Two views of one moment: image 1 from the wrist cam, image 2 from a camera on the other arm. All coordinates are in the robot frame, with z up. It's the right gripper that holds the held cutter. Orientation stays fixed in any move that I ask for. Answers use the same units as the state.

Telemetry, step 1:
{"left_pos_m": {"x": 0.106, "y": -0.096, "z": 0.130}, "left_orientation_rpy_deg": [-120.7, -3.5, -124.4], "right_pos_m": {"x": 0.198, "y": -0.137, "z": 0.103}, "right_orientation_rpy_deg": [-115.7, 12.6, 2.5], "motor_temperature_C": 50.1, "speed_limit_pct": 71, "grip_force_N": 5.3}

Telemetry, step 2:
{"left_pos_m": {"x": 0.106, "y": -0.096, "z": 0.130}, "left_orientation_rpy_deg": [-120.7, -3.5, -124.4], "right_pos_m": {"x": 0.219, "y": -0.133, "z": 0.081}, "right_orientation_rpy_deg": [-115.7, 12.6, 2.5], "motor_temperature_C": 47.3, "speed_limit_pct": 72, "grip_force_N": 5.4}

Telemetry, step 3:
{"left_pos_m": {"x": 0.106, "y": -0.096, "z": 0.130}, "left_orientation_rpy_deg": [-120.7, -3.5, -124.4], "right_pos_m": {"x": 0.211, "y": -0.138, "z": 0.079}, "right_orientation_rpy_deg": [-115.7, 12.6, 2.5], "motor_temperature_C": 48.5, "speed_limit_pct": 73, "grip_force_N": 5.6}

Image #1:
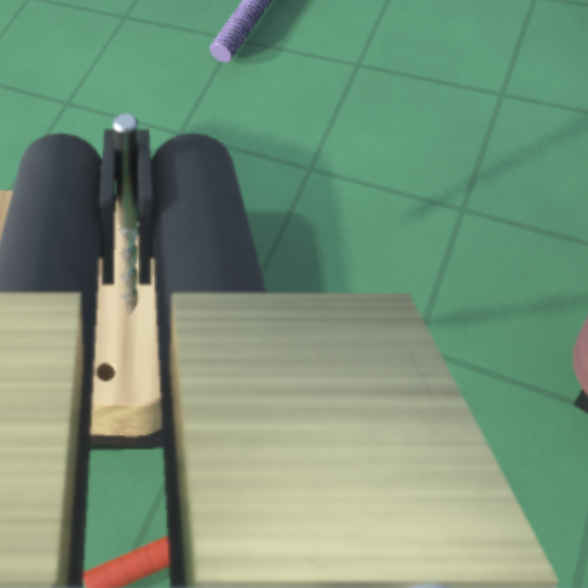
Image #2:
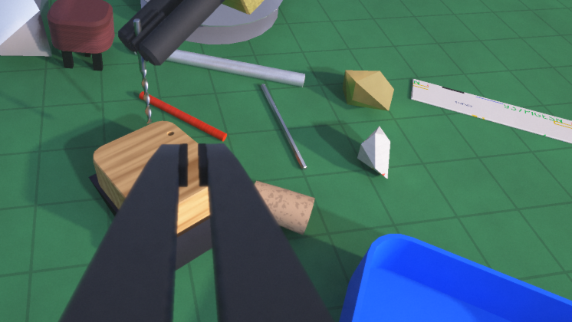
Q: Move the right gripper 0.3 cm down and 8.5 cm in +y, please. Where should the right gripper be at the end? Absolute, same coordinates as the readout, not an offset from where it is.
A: {"x": 0.211, "y": -0.053, "z": 0.076}
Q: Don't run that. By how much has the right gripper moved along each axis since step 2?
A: {"x": -0.008, "y": -0.005, "z": -0.002}
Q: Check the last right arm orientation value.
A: [-115.7, 12.6, 2.5]
